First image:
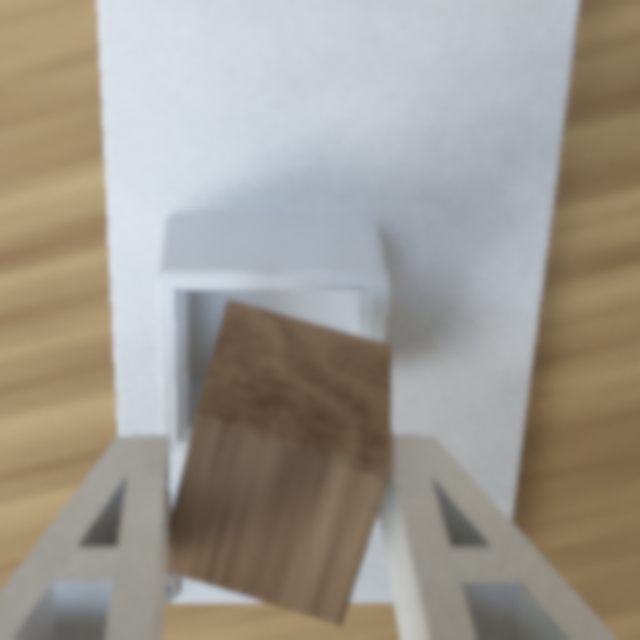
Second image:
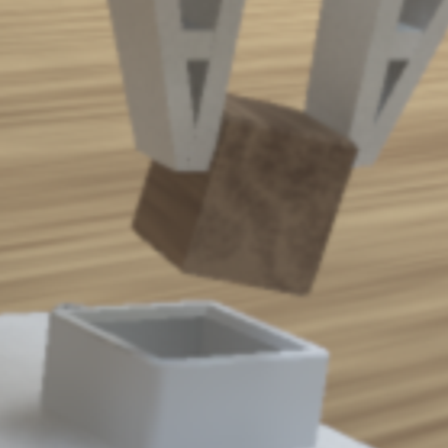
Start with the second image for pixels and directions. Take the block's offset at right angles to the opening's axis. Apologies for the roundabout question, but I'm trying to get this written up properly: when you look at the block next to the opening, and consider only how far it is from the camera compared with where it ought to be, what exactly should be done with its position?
Move it farther from the camera

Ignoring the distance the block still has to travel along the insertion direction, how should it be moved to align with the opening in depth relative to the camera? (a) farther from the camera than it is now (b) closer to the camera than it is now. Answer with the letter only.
a

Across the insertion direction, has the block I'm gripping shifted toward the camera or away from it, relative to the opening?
It has shifted toward the camera.

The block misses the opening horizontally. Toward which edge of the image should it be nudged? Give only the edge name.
left

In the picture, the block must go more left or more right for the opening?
More left

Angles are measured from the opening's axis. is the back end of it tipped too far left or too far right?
right
